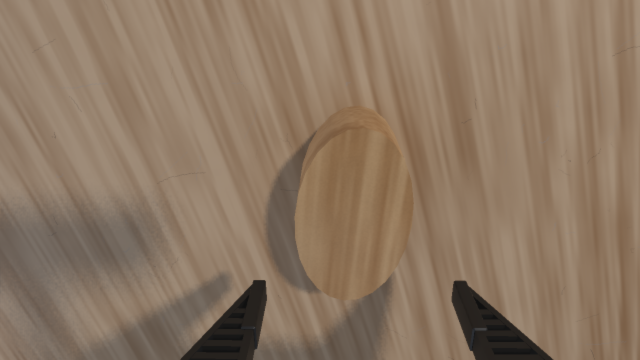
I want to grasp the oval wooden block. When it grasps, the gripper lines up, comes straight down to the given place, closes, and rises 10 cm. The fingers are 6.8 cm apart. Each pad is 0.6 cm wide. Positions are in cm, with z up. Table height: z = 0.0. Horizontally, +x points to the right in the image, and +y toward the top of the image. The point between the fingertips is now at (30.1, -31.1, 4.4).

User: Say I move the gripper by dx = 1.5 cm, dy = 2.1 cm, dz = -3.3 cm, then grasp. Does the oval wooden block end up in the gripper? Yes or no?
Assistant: No
